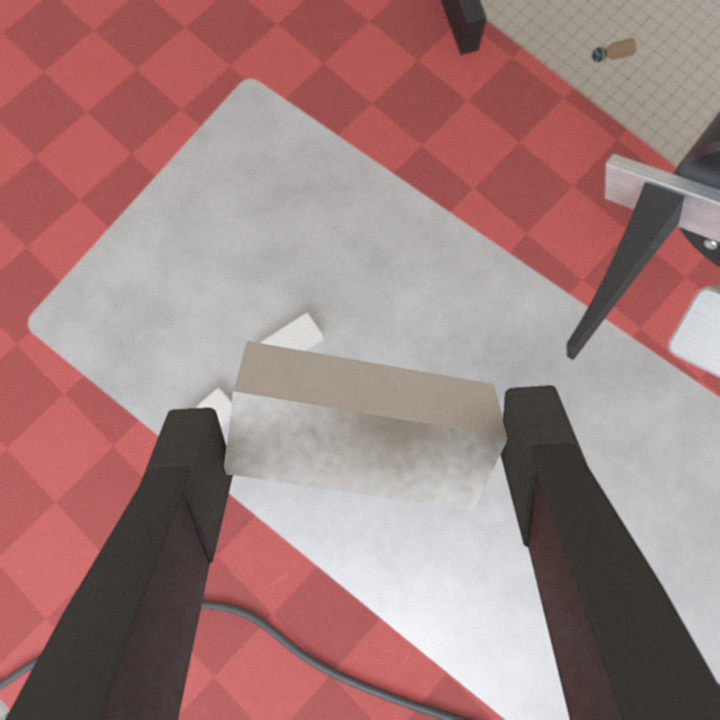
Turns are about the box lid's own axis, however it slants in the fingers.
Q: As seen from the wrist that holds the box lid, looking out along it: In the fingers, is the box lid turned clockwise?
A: yes

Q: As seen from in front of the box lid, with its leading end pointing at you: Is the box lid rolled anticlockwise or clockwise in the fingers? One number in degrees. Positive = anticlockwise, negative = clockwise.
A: 17

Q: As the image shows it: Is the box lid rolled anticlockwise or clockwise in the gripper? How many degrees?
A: 17° clockwise

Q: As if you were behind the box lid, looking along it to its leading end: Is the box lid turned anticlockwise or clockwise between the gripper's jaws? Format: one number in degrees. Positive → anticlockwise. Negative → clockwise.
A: -17
